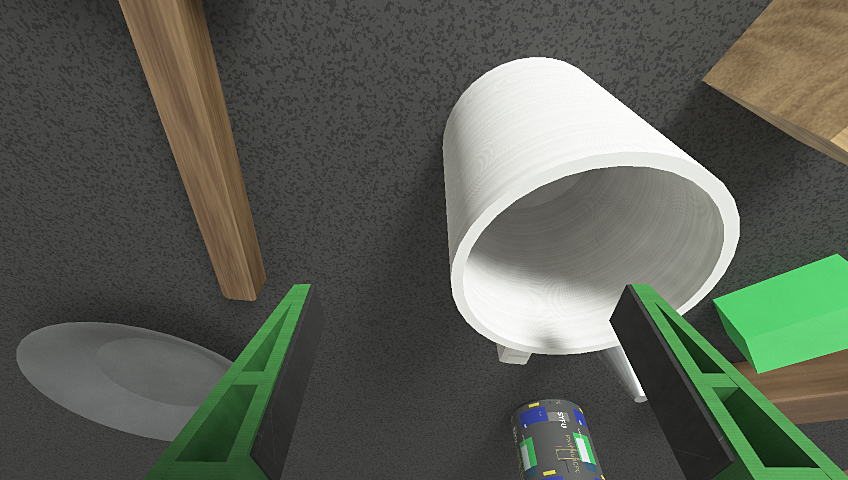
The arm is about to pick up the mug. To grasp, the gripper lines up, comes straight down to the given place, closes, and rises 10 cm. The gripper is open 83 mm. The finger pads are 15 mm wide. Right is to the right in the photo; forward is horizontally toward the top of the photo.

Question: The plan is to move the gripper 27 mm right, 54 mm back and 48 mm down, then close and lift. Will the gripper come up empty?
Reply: No

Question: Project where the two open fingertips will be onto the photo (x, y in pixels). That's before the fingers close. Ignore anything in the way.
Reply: (421, 303) and (595, 303)

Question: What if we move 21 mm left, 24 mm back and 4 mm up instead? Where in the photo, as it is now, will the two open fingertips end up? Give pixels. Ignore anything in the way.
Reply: (265, 362) and (528, 363)

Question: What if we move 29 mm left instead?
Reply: (220, 301) and (513, 301)
